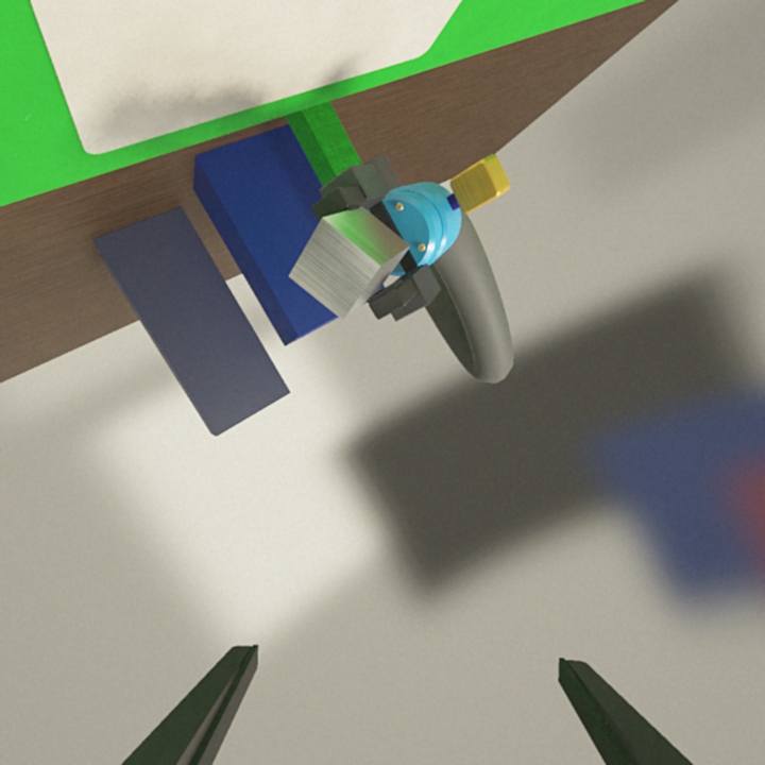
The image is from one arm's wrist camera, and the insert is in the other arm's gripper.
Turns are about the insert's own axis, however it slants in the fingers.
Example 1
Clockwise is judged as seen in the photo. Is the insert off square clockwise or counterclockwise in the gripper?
counterclockwise

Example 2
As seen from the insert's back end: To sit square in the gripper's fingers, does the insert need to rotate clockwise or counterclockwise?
counterclockwise
